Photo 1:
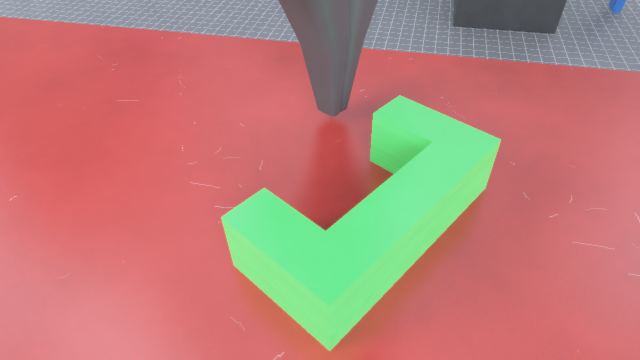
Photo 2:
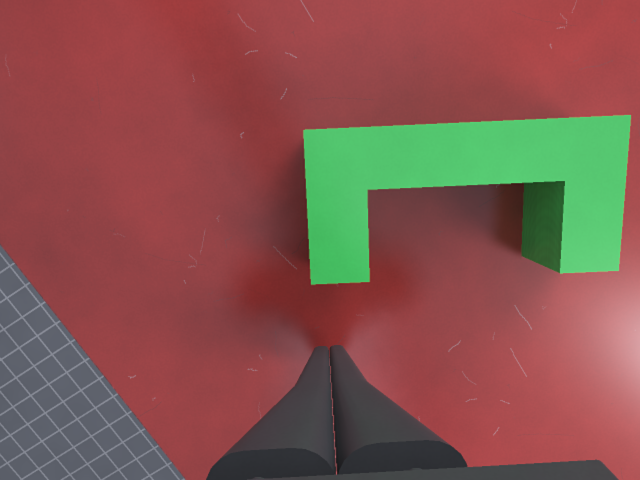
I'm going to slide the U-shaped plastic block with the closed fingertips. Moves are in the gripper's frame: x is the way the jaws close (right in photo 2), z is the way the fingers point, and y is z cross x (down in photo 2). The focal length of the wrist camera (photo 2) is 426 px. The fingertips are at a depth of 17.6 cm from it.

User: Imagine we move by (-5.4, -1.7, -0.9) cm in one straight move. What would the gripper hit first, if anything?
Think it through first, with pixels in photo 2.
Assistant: Path of the gripper's tip: (329, 358) to (186, 337)
Height above the table: 0.5 cm to 1.4 cm
Nothing is in the way.
Answer: Nothing
